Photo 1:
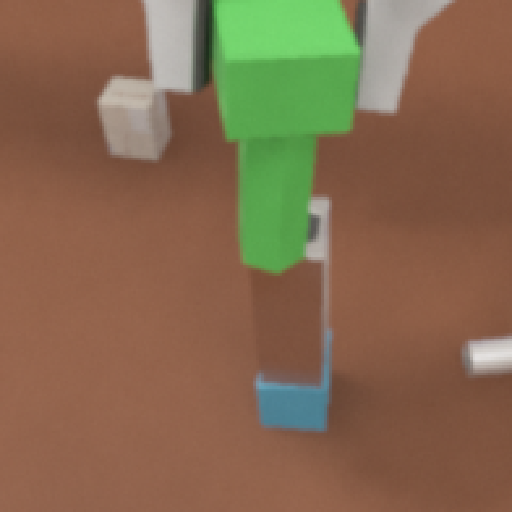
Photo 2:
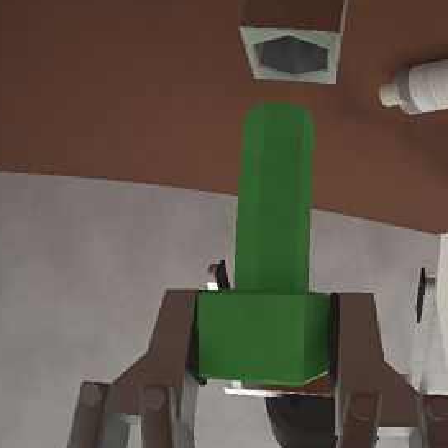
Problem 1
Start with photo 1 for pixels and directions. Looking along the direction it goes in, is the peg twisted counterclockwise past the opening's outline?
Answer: Yes.
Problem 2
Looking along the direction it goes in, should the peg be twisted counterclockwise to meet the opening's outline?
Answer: No.
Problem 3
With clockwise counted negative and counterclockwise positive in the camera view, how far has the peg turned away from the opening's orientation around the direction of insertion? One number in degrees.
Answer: +15.8°
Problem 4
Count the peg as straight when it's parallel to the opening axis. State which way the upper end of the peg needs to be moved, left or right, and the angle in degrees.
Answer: Left, 4.5 degrees
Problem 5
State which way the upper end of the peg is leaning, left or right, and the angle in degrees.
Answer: Right, 4.5 degrees
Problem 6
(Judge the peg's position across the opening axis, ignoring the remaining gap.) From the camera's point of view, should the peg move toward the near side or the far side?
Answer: Toward the far side.
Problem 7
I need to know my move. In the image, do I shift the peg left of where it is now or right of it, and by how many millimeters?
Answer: Right of it, 4.9 mm
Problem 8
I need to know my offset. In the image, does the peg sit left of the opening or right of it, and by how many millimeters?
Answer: Left of it, 4.9 mm
